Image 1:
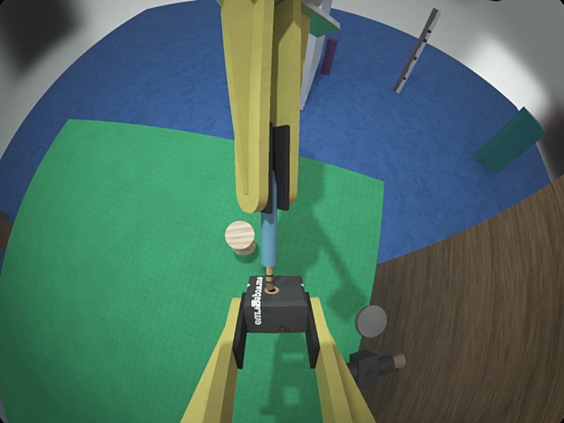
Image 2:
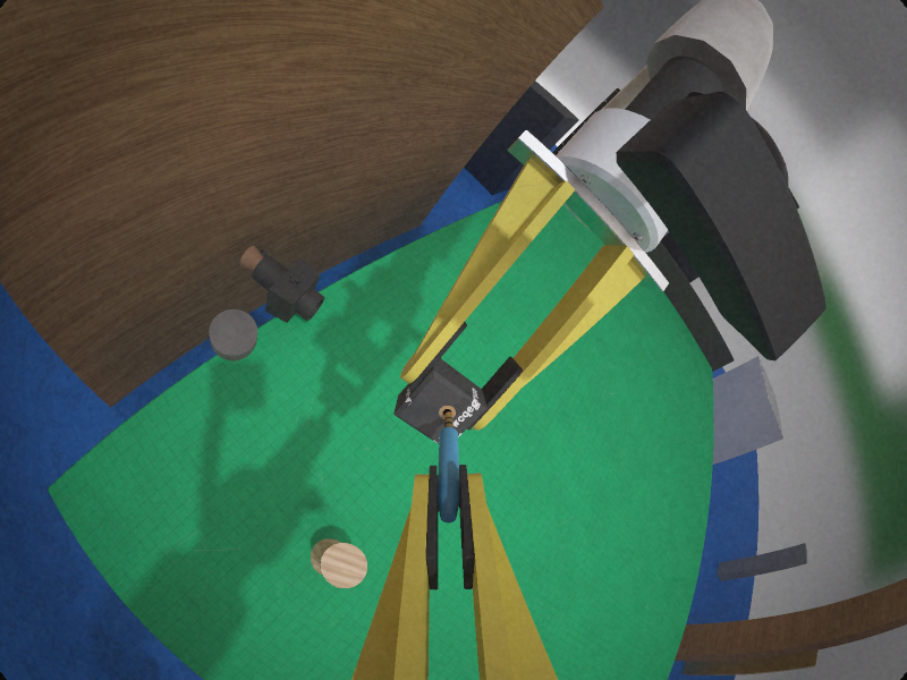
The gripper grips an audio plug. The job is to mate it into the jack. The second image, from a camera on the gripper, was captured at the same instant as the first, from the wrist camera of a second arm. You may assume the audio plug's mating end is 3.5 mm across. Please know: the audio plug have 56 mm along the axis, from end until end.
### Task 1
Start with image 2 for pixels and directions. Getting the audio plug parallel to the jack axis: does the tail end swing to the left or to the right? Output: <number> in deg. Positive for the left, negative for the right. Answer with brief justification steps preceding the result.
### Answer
Tip at [448, 414]
50 mm back along its center line: [448, 503]
If it were straight, that would be at [451, 501]
The difference has a component of 3.2 px to the left
At about 3.33 px/mm, that's 3.2 / 3.33 = 1.0 mm
Its tail end leans asin(1.0 / 50) = 1° that way, so its tip points to the right
Final answer: -1
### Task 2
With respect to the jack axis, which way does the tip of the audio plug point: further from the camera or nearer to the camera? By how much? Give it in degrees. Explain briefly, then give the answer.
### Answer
Tip at [448, 414]
50 mm back along its center line: [448, 503]
If it were straight, that would be at [451, 501]
The difference has a component of 2.4 px further from the camera
At about 2.21 px/mm, that's 2.4 / 2.21 = 1.1 mm
Its tail end leans asin(1.1 / 50) = 1° that way, so its tip points nearer to the camera
Final answer: Nearer, 1°
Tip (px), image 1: [269, 289]
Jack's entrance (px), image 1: [271, 290]
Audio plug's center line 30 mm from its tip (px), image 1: [268, 230]
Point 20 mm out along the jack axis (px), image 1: [271, 252]
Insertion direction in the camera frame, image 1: [-0.01, 0.98, 0.21]
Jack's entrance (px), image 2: [447, 412]
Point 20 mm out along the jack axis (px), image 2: [447, 440]
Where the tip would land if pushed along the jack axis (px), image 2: [448, 414]
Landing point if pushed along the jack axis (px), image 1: [269, 289]
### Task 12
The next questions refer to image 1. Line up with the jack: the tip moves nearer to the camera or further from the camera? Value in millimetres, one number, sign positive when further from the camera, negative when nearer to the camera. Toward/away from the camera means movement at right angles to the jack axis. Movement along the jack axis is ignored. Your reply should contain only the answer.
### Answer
-0.2
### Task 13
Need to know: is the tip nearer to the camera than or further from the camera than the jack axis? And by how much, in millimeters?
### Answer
Further, 0.2 mm
